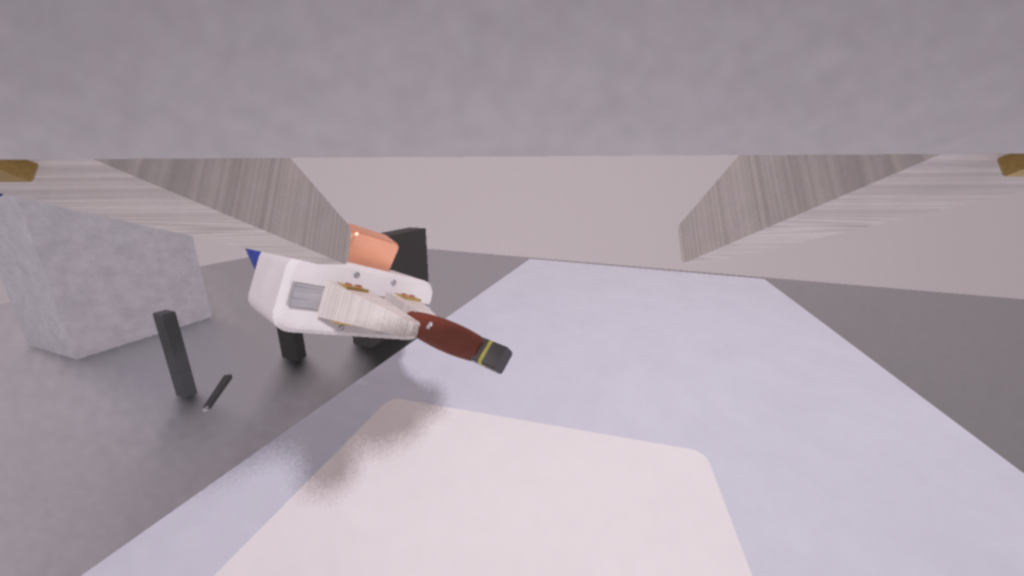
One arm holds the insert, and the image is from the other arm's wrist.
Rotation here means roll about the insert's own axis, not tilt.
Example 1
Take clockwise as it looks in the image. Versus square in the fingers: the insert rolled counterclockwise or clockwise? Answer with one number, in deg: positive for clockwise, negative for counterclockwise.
+24

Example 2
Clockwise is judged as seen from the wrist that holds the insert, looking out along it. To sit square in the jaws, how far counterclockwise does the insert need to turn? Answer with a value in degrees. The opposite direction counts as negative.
-24

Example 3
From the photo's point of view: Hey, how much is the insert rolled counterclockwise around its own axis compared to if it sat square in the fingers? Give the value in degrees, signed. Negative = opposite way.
-24

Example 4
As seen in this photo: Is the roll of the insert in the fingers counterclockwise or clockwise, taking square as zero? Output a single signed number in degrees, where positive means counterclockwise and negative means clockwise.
-24
